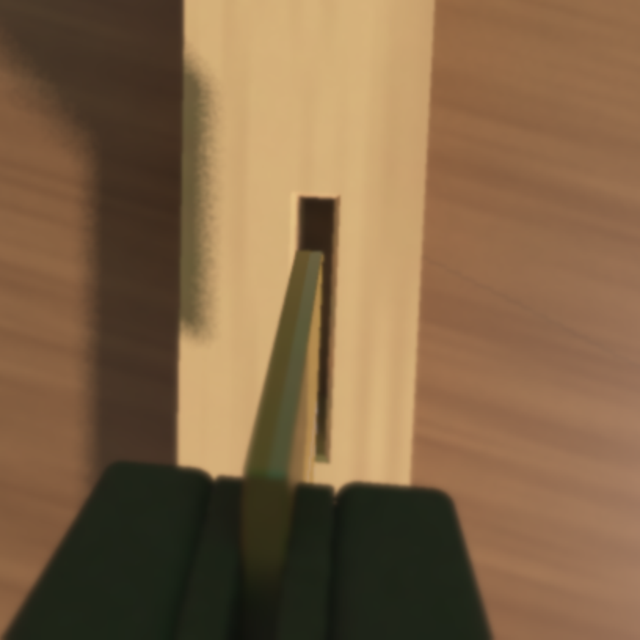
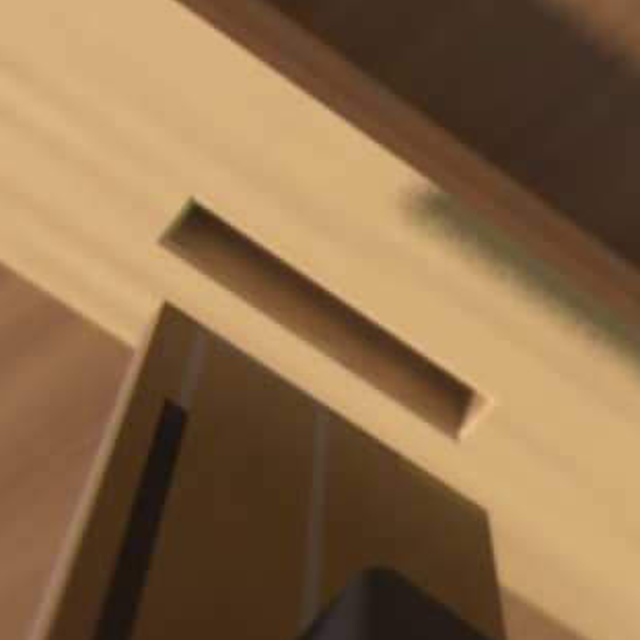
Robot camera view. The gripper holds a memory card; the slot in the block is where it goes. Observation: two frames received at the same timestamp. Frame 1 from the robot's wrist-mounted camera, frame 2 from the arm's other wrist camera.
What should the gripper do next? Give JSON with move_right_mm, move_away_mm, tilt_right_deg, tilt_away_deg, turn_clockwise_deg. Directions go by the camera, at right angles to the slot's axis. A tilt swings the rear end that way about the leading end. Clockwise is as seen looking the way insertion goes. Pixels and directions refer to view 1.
{"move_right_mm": -0.2, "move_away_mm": -0.2, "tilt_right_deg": 0, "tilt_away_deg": 0, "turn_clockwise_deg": 0}
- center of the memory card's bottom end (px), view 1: (304, 393)
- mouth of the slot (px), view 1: (311, 330)
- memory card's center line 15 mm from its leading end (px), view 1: (288, 500)
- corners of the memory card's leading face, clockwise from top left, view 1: (296, 249), (322, 251), (312, 531), (286, 529)
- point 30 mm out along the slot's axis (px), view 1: (281, 523)
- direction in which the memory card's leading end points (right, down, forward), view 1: [0.10, -0.13, 0.99]
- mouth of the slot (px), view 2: (331, 323)
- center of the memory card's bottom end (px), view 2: (320, 418)
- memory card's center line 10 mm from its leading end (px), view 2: (313, 520)
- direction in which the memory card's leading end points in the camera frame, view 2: [0.02, -0.33, 0.95]
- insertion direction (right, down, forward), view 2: [0.02, -0.33, 0.95]
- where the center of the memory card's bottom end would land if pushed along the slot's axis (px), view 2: (327, 324)
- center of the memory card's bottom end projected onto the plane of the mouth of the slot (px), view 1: (313, 332)
